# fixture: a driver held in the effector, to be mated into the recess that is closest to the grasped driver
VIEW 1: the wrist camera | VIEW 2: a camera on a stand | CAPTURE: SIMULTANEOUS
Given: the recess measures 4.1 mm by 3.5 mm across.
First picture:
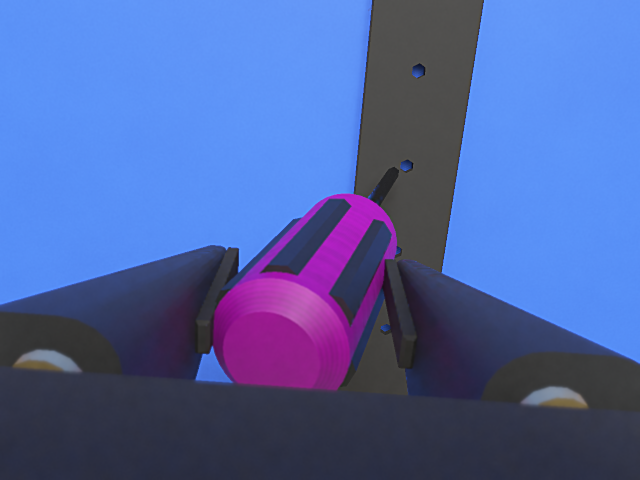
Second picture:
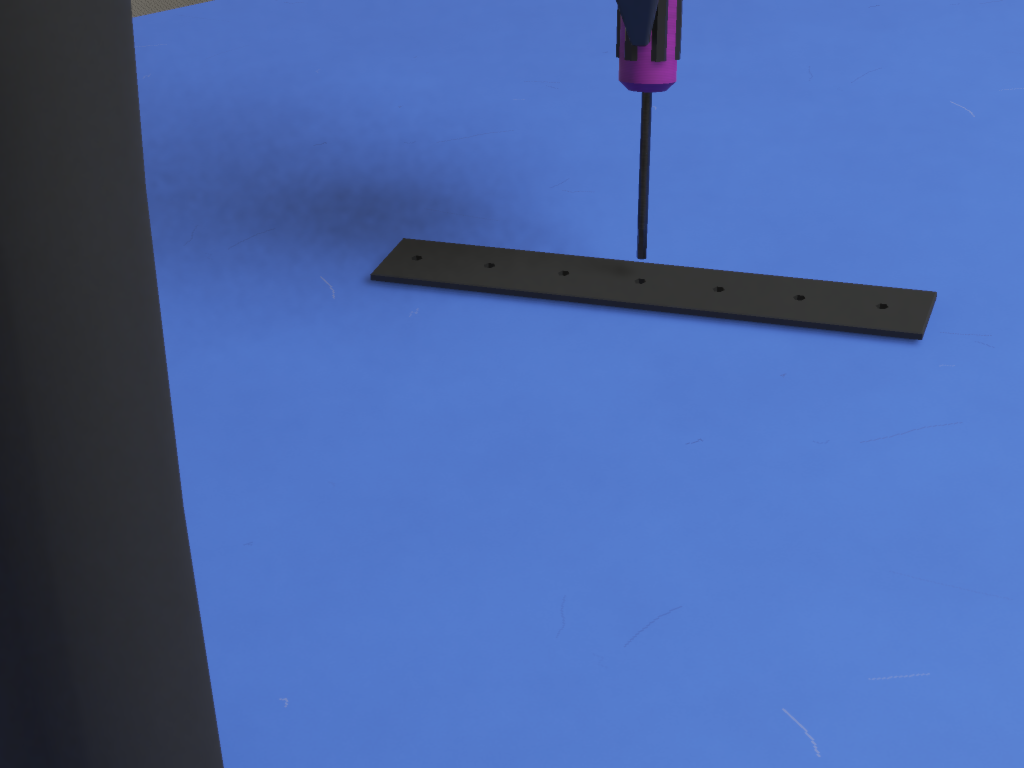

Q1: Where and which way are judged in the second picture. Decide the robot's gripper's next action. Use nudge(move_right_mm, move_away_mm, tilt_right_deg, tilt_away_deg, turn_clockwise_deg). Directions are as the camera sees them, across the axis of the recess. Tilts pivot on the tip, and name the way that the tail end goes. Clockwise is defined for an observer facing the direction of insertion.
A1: nudge(-0.6, -4.3, -3, -14, 0)
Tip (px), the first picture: [393, 172]
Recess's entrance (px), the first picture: [406, 166]
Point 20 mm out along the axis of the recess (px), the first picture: [416, 184]
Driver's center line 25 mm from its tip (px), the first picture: [377, 195]
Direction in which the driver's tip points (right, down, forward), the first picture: [0.26, -0.32, 0.91]
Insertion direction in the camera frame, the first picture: [0.01, -0.34, 0.94]
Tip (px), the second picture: [641, 258]
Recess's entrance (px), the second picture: [640, 281]
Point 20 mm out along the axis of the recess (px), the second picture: [638, 225]
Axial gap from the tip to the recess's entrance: 6 mm
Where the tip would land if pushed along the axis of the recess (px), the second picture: [641, 275]
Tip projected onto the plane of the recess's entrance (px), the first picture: [391, 167]
